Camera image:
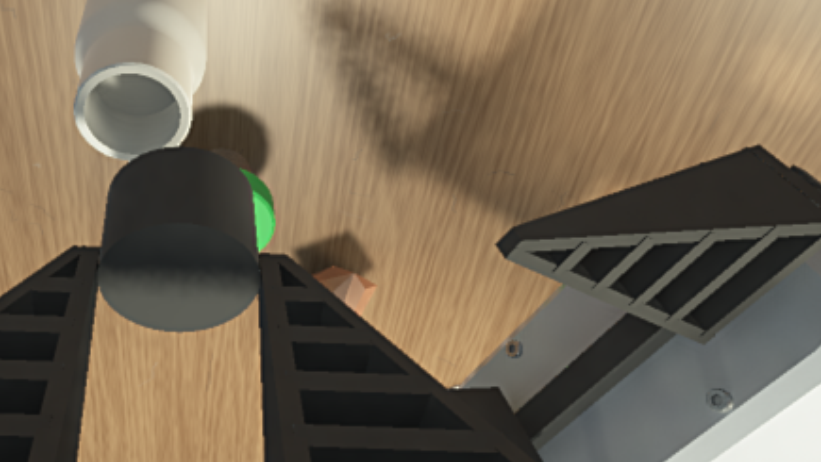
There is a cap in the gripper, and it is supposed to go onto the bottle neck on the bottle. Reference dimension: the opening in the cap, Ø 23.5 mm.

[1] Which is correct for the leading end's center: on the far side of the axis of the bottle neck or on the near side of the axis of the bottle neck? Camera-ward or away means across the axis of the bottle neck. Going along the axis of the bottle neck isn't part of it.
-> Far side
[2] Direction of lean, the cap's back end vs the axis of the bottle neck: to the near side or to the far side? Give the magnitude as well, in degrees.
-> 2 deg to the far side
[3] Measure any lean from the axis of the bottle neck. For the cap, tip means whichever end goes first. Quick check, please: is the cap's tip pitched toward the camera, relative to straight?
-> Yes
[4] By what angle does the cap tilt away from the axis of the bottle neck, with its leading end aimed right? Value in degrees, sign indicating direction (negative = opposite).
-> -1
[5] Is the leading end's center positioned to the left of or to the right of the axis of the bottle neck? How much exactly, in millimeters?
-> 10.7 mm right
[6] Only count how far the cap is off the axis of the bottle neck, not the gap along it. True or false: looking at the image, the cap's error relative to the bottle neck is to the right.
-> True
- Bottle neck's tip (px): [132, 115]
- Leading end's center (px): [180, 202]
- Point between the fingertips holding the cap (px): [179, 257]
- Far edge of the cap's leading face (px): [174, 253]
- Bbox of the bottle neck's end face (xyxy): [75, 65, 189, 160]
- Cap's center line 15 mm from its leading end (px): [179, 260]
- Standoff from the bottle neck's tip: 12.5 mm
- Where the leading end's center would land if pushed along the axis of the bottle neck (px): [182, 163]
